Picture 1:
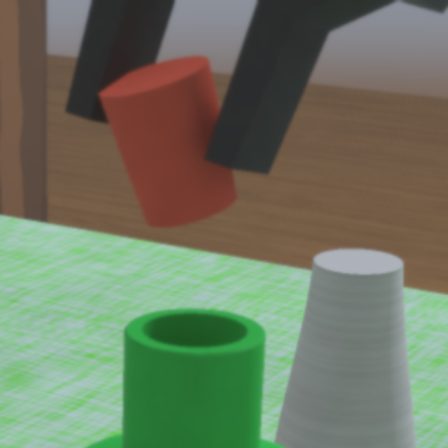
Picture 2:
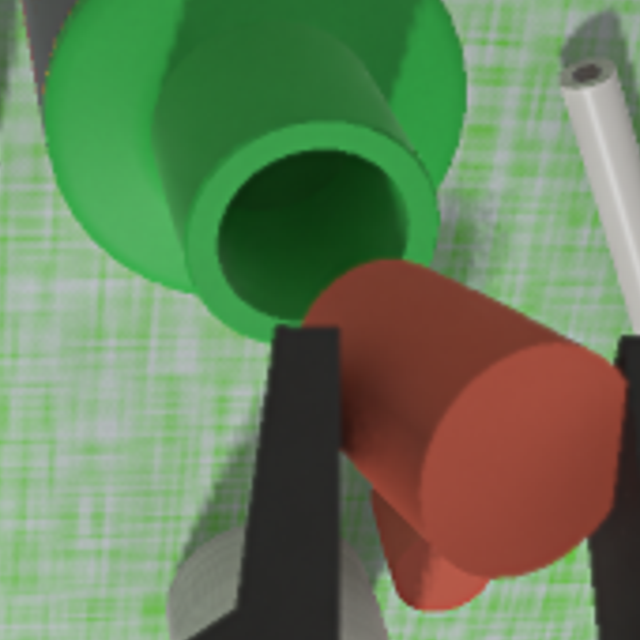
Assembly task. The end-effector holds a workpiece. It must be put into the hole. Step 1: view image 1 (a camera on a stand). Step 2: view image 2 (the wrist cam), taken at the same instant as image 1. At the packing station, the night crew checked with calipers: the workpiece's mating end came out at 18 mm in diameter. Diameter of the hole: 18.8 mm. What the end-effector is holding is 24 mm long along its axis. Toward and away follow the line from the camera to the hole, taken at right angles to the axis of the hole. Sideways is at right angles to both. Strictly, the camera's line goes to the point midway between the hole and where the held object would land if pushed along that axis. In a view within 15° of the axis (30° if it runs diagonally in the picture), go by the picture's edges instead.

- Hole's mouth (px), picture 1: (194, 329)
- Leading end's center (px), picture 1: (191, 208)
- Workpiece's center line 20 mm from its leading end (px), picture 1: (159, 98)
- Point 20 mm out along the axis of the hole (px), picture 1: (198, 220)
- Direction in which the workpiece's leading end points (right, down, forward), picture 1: [0.31, 0.88, 0.37]
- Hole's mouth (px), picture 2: (314, 237)
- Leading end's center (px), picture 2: (378, 350)
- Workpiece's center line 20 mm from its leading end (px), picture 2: (503, 443)
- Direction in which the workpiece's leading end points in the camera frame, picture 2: [-0.42, -0.40, 0.82]
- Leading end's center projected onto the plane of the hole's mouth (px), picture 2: (323, 227)
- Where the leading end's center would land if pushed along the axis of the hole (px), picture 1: (187, 330)
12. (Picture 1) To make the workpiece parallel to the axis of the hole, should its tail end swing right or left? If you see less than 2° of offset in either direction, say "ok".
Right
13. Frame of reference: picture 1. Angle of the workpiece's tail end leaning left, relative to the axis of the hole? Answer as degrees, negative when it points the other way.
+17.0
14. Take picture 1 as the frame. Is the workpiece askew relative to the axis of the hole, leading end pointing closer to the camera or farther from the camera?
Farther
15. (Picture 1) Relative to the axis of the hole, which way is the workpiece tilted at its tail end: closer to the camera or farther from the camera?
Closer
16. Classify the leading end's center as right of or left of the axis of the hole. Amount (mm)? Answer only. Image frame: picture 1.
Left, 1 mm
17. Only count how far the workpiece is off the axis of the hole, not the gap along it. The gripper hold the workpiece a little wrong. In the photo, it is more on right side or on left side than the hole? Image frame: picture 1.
Left side
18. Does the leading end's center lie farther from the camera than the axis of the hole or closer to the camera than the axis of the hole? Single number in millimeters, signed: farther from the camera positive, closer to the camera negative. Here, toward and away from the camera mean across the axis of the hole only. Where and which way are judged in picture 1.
-1
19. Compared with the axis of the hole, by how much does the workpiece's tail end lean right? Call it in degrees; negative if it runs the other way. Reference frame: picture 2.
+16.9
